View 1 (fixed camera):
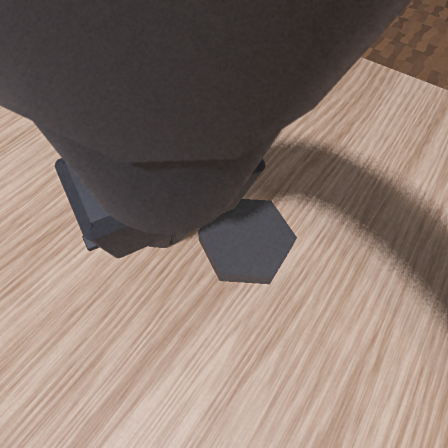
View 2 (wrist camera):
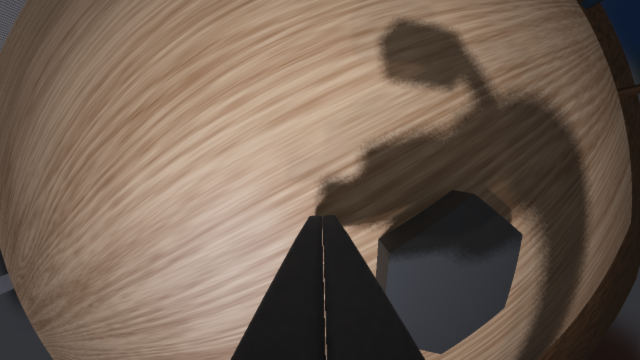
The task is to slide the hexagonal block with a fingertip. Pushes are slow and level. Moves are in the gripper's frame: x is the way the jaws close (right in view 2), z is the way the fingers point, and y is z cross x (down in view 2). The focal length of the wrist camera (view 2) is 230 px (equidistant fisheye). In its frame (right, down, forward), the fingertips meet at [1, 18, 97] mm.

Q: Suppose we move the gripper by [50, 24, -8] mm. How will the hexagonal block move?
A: It slides along with almost no turn.

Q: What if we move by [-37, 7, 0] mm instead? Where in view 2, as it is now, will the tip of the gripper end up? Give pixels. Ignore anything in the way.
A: [241, 236]

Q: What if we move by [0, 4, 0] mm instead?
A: [322, 231]
